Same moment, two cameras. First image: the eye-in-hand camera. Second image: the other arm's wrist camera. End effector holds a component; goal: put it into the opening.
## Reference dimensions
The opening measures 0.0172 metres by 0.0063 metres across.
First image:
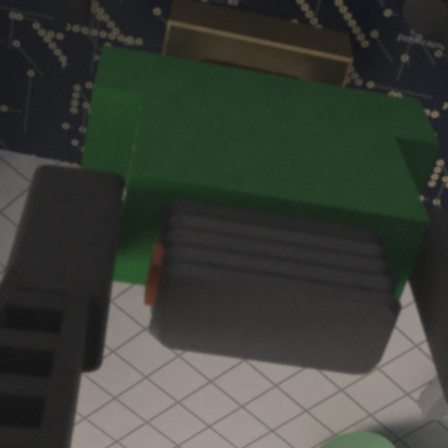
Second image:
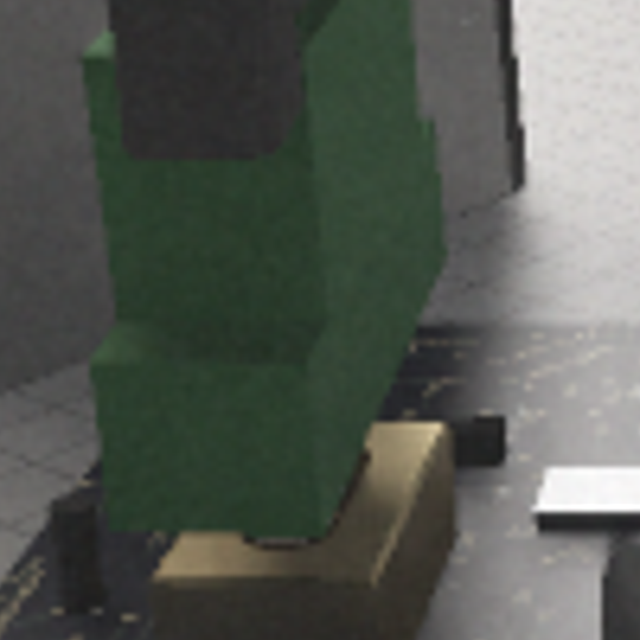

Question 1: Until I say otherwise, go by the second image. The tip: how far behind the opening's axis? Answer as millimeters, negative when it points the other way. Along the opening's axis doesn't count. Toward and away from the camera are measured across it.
-0.2

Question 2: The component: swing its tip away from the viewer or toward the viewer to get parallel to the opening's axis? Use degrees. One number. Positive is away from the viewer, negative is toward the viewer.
-4

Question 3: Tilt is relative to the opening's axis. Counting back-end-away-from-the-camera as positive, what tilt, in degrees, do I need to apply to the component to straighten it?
4 degrees

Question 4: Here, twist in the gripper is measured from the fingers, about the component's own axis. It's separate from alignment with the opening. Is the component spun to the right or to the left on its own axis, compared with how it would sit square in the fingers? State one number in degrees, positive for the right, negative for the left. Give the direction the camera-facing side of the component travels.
-3
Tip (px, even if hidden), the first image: (250, 90)
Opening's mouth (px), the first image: (249, 87)
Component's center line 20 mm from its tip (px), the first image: (258, 170)
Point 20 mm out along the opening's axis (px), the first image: (245, 167)
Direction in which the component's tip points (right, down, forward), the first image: [-0.01, -0.48, 0.87]
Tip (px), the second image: (306, 483)
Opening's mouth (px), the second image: (307, 494)
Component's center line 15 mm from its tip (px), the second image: (285, 273)
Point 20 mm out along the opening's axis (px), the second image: (277, 205)
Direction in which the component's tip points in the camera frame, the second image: [0.10, 0.97, 0.21]
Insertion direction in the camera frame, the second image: [0.10, 0.99, 0.14]
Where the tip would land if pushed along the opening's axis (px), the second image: (307, 494)
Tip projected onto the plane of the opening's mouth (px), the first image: (250, 87)

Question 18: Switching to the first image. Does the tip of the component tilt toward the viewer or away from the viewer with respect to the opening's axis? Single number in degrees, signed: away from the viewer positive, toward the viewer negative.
+1
